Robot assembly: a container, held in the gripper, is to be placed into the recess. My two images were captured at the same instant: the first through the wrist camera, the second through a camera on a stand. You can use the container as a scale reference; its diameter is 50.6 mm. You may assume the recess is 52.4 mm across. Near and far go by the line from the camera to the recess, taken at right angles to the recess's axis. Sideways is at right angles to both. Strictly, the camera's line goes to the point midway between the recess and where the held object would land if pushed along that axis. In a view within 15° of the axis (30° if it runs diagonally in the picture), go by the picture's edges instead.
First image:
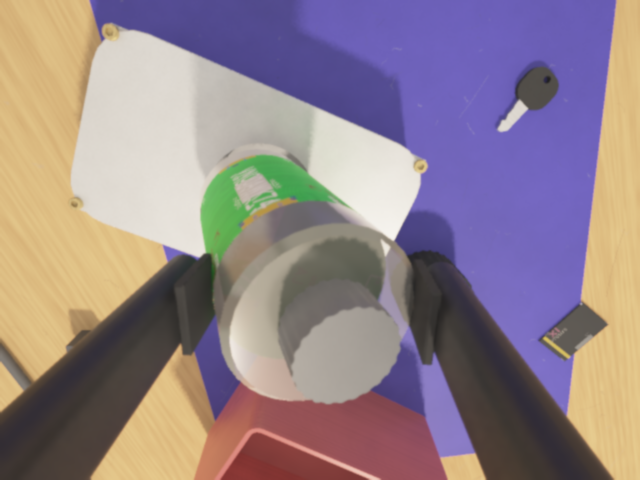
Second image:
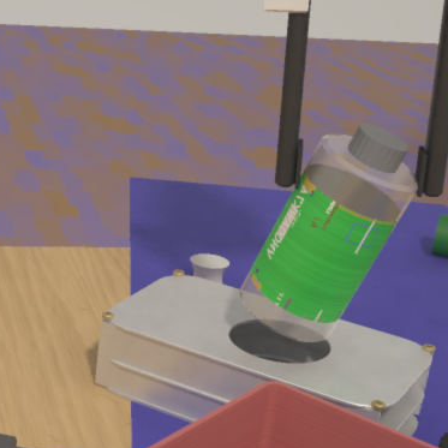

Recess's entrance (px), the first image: [261, 198]
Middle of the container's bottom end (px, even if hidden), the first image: [256, 204]
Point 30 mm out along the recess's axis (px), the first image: [252, 215]
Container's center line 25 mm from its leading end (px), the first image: [268, 224]
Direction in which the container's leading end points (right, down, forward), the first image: [-0.33, -0.39, 0.86]
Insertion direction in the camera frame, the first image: [-0.02, -0.34, 0.94]
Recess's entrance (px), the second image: [279, 340]
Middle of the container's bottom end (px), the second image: [283, 313]
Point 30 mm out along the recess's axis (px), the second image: [288, 287]
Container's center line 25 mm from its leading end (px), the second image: [305, 274]
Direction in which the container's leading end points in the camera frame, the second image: [-0.36, 0.80, 0.48]
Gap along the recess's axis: 14.9 mm
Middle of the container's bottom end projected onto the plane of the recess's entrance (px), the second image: [279, 339]
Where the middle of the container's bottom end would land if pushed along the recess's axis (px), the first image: [260, 197]

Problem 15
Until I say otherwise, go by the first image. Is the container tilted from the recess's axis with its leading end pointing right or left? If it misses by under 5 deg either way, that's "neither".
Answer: Left

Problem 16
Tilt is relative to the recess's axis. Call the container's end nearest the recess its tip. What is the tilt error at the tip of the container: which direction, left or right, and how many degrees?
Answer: Left, 18°
